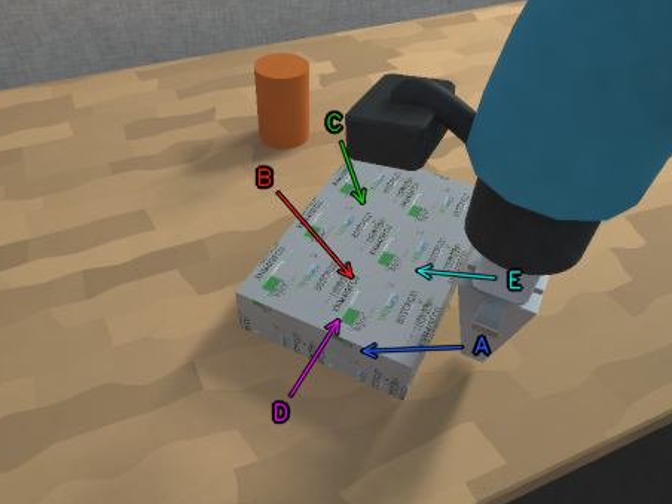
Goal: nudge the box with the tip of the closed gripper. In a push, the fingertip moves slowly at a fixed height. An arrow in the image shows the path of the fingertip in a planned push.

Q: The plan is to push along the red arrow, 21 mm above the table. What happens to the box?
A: It slides, and turns counterclockwise by about 15° (seen from above).
